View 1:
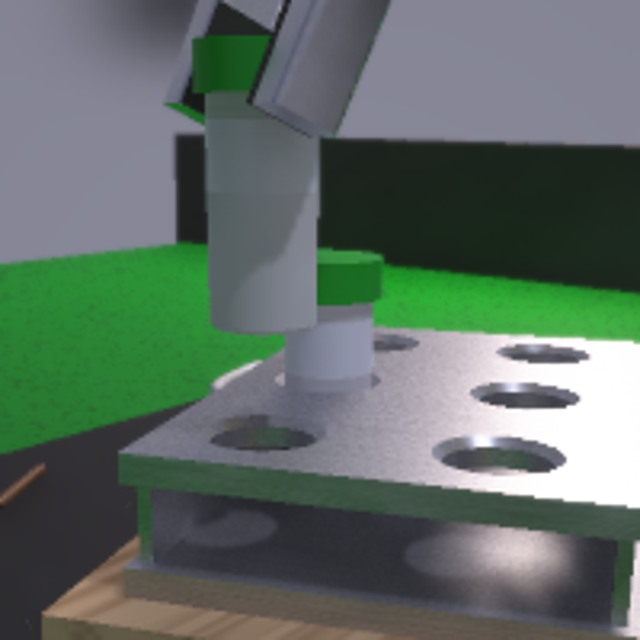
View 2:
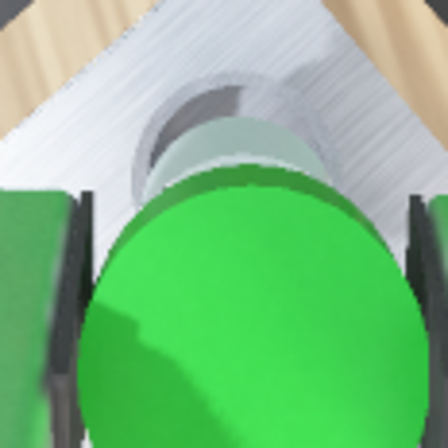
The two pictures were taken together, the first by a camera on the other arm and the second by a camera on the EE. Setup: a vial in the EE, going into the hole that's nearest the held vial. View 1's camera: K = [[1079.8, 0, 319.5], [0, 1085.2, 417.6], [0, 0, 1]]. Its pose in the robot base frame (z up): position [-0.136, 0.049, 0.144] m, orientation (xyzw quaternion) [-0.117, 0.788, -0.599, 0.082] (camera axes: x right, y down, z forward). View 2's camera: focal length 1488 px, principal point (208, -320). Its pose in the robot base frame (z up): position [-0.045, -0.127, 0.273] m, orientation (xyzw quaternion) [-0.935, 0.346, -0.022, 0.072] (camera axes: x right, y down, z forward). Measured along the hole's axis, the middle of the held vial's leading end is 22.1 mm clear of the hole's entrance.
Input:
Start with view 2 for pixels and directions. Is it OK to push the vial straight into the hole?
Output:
Yes. It's lined up and straight, so push it straight in.
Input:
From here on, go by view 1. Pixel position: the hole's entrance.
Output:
(263, 432)
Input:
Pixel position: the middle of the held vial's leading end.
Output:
(263, 326)
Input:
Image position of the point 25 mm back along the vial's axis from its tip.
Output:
(262, 199)
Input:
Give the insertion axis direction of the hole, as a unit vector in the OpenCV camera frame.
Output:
[-0.01, 0.96, 0.27]
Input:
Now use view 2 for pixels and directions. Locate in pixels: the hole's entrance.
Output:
(236, 180)
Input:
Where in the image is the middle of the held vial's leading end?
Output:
(238, 217)
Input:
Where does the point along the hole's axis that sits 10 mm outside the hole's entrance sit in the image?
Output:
(237, 195)
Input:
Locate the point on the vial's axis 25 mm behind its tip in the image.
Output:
(244, 273)
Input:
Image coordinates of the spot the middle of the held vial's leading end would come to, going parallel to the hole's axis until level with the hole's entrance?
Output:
(236, 181)
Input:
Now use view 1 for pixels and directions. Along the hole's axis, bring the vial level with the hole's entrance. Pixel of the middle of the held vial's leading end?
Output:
(263, 432)
